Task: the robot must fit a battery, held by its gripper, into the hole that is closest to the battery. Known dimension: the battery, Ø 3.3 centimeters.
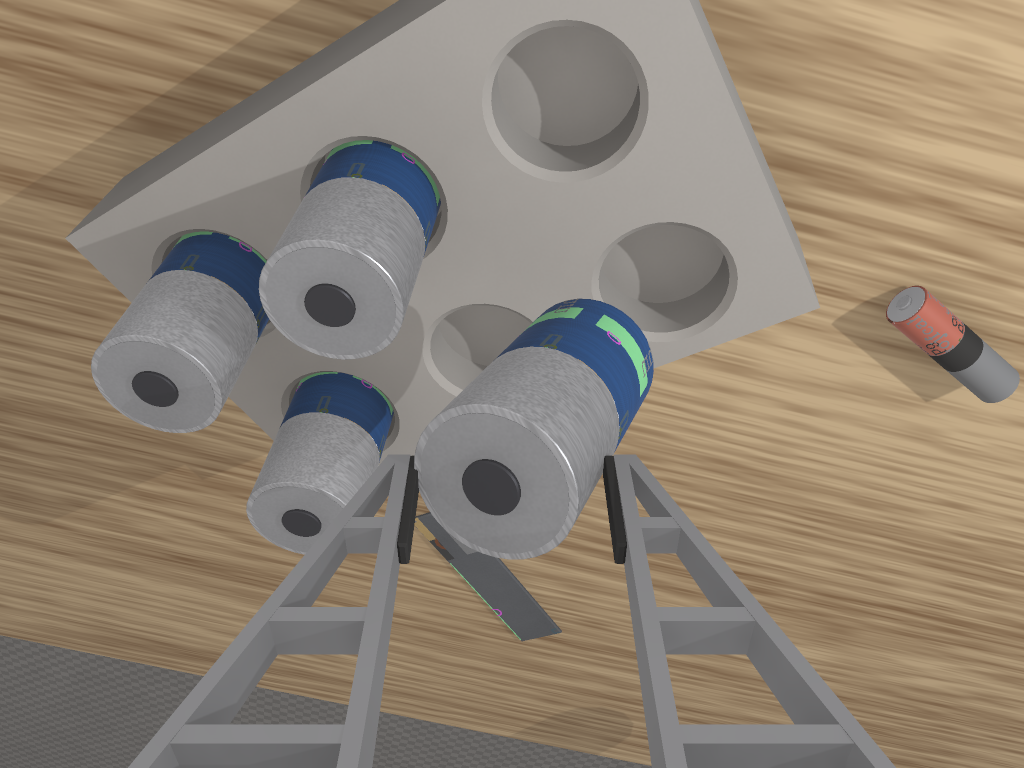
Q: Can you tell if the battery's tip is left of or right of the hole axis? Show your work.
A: Tip at [588, 361], hole at [663, 285]
Gap along the axis ≈ 33.5 mm
Pushed straight in, it lands at [591, 284]
Its miss has a component of 72.4 px left
Scale that way ≈ 3.66 px/mm
Offset = 72.4 / 3.66 = 19.8 mm
Answer: Left
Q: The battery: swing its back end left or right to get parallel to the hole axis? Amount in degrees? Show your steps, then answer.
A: Tip at [588, 361]
50 mm back along its center line: [514, 457]
If it were straight, that would be at [581, 519]
The difference has a component of 63.2 px left
At about 5.01 px/mm, that's 63.2 / 5.01 = 12.6 mm
Its back end leans asin(12.6 / 50) = 15° that way, so its tip points right
Answer: Right, 15 deg
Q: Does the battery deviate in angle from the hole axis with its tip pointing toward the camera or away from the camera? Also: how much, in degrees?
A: Away, 17 deg
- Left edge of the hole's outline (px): [598, 287]
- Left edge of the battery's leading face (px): [525, 356]
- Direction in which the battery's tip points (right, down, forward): [0.37, -0.40, 0.84]
